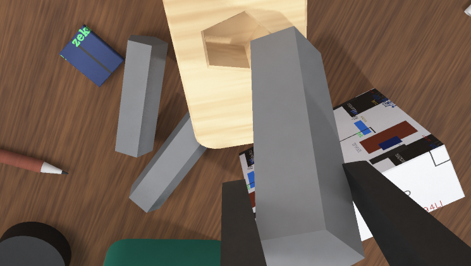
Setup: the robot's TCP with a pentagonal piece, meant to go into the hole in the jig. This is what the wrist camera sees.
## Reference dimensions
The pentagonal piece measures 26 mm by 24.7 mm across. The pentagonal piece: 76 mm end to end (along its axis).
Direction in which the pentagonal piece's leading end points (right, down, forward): [0.07, -0.68, 0.73]
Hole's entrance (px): (236, 45)
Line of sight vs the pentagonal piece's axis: 39 degrees
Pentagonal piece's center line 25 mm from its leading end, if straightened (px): (299, 103)
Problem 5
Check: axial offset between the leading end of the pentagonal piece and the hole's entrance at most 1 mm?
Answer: No
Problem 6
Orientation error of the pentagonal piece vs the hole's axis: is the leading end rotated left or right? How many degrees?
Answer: 9 degrees right
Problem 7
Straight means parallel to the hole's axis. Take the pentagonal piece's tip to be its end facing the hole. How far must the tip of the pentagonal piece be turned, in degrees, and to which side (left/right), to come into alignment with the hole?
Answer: 9 degrees, left
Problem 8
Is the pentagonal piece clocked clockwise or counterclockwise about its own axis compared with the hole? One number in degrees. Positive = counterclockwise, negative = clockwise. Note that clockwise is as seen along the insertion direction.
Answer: 0
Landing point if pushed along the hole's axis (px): (277, 44)
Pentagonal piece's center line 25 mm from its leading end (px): (287, 104)
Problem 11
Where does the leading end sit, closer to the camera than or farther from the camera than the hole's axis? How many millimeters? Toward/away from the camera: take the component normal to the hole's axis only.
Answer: 5.7 mm farther
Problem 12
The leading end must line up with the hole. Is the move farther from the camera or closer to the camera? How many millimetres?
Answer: 5.7 mm closer
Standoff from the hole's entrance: 7.2 mm
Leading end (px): (282, 56)
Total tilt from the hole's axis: 9 degrees
